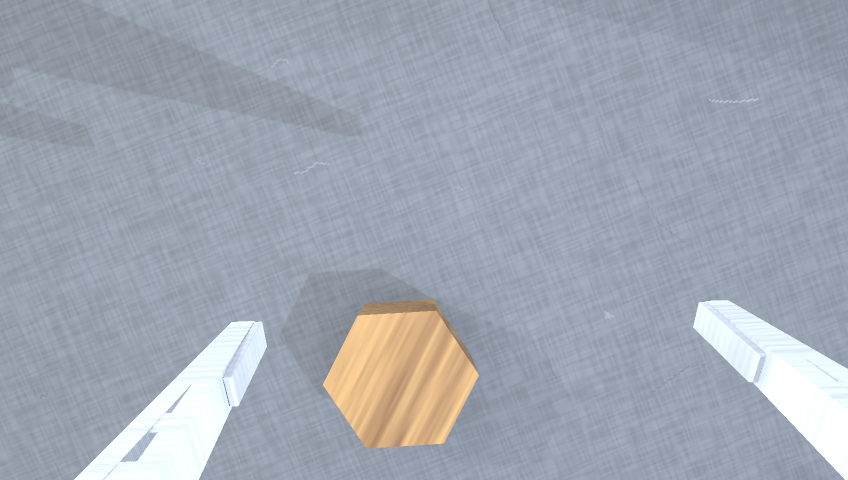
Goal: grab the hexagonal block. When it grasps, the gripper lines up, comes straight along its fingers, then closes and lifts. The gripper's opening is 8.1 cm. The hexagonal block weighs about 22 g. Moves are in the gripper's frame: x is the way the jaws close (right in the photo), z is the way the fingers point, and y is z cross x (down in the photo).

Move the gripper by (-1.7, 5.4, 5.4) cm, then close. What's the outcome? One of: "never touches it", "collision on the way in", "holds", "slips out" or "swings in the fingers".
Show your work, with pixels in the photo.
Open fingertips: (287, 379) and (523, 368)
Their height above the table: 1.5 cm
Way in: clear.
The fingers overlap it by 0.7 cm from their tips.
Width at the pads: 5.1 cm
Once gripped, the pads press on it head-on.
Weight: about 22 g
Center of mass: (402, 369)
The pads can hold that.
Answer: holds

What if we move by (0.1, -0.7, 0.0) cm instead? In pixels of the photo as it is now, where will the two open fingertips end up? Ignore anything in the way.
(262, 302) and (705, 283)
